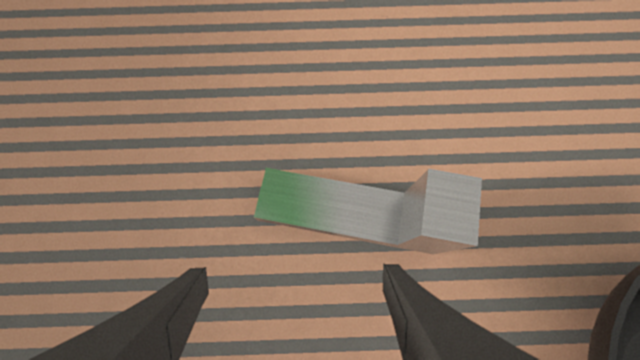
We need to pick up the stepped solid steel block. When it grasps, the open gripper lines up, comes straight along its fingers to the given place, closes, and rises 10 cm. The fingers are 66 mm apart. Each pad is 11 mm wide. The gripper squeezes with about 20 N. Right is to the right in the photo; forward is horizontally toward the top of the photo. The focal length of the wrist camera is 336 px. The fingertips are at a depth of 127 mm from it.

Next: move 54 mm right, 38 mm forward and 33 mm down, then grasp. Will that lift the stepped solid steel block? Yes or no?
Yes
